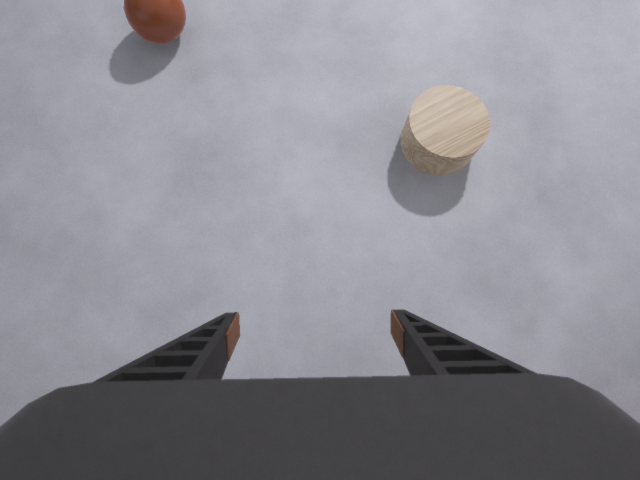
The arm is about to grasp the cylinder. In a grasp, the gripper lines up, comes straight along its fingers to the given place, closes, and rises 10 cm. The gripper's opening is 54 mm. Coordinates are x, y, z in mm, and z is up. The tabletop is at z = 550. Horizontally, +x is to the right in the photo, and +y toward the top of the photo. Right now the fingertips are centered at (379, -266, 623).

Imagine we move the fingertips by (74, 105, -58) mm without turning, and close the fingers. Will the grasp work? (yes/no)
yes

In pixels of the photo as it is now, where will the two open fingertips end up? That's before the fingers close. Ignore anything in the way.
(398, 139) and (493, 138)

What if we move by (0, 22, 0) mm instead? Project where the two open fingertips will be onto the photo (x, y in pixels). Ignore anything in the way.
(242, 263) and (387, 260)

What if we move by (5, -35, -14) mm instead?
(254, 422) and (400, 419)

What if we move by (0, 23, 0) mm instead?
(242, 261) and (387, 259)

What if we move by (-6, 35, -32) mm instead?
(243, 248) and (362, 246)

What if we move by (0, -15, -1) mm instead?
(238, 367) and (391, 364)

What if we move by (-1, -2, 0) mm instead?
(236, 328) and (387, 326)

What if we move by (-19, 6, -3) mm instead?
(191, 307) and (338, 305)

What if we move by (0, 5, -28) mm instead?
(252, 316) and (378, 314)
